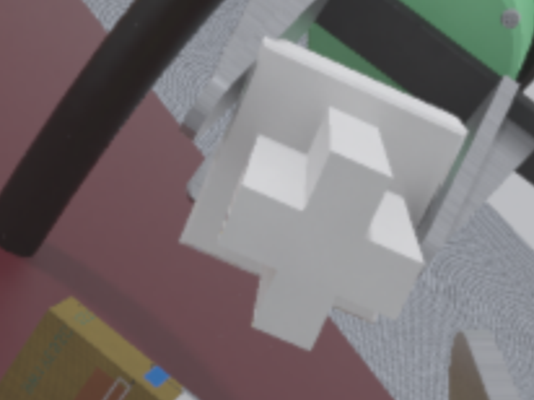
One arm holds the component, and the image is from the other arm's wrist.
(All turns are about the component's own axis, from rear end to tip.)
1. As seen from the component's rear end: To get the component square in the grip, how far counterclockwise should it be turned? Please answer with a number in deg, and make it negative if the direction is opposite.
12
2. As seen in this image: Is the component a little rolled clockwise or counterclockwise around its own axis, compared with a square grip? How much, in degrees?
counterclockwise, 12°
